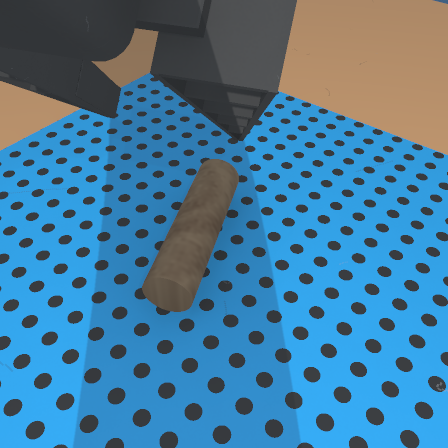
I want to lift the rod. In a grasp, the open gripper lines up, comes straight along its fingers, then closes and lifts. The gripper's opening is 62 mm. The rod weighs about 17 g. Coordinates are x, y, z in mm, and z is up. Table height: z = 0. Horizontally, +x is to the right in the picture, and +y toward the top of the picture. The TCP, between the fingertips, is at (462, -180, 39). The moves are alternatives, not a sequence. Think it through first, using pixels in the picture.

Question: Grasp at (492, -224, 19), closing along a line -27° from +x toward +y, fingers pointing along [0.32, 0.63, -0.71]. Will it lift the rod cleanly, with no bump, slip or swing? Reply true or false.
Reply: Open fingertips: (180, 184) and (303, 226)
Their height above the table: 19 mm
Way in: clear.
The fingers overlap it by 10 mm from their tips.
Width at the pads: 19 mm
Once gripped, the pads press on it about 20° from head-on.
Weight: about 17 g
Center of mass: (196, 228)
The pads can hold that.
Answer: true

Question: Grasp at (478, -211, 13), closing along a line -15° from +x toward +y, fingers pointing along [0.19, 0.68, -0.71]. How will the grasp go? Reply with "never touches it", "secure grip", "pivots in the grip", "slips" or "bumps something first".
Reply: Open fingertips: (149, 184) and (272, 207)
Their height above the table: 13 mm
Way in: clear.
The fingers overlap it by 20 mm from their tips.
Width at the pads: 20 mm
Once gripped, the pads press on it head-on.
Weight: about 17 g
Center of mass: (196, 228)
The pads can hold that.
Answer: secure grip

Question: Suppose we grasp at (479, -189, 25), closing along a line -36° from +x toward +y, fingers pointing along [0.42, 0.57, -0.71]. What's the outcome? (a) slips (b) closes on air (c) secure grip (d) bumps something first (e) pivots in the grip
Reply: Open fingertips: (163, 127) and (262, 171)
Their height above the table: 25 mm
Way in: clear.
The fingers overlap it by 2 mm from their tips.
They meet a corner or a slope.
That's too steep for friction to hold.
Answer: a

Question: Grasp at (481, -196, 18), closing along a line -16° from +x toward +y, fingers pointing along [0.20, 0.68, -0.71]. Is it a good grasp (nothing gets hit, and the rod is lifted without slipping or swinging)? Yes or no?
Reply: Open fingertips: (157, 157) and (276, 180)
Their height above the table: 18 mm
Way in: clear.
The fingers overlap it by 12 mm from their tips.
Width at the pads: 20 mm
Once gripped, the pads press on it about 15° from head-on.
Weight: about 17 g
Center of mass: (196, 228)
The pads can hold that.
Answer: Yes
